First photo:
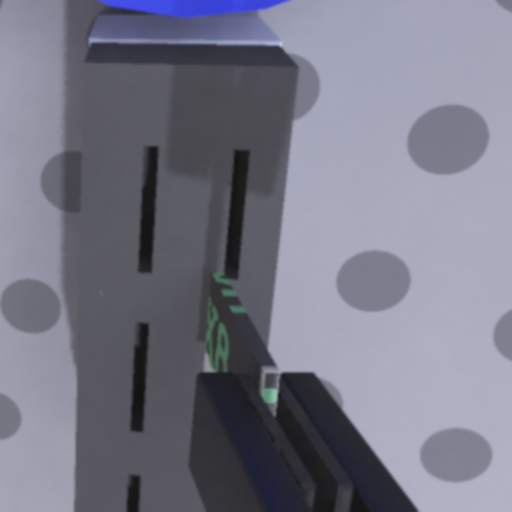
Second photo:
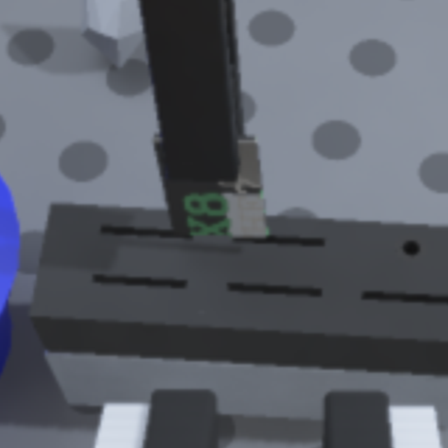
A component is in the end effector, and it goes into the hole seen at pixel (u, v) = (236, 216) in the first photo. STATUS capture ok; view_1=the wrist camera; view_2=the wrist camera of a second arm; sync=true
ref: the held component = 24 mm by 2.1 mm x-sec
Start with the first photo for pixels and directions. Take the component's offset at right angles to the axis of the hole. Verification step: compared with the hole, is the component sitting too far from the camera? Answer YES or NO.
YES

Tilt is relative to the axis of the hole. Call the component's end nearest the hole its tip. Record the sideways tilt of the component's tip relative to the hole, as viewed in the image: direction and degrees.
Left, 8°

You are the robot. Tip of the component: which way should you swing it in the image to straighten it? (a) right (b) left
a

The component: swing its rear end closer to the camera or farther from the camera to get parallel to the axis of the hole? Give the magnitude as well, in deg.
Farther, 1°

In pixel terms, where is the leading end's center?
(212, 334)

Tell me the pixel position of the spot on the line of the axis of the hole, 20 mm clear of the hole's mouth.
(250, 268)

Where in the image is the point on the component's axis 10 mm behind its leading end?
(225, 364)

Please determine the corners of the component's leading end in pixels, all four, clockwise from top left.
(211, 271), (223, 271), (213, 395), (201, 395)

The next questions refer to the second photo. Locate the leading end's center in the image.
(220, 233)

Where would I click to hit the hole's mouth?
(146, 232)

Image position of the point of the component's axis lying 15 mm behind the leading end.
(213, 190)

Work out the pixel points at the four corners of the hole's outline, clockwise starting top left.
(100, 225), (193, 230), (192, 239), (99, 233)

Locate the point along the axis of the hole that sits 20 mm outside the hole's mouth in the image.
(135, 184)

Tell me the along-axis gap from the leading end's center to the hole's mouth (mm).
6.2 mm

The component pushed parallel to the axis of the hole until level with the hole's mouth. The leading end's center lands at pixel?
(221, 246)

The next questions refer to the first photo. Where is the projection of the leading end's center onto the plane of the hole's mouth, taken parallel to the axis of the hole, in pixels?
(209, 316)

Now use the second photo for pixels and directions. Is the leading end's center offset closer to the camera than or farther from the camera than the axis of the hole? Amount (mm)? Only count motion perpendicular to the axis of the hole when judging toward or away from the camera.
Closer, 8.1 mm
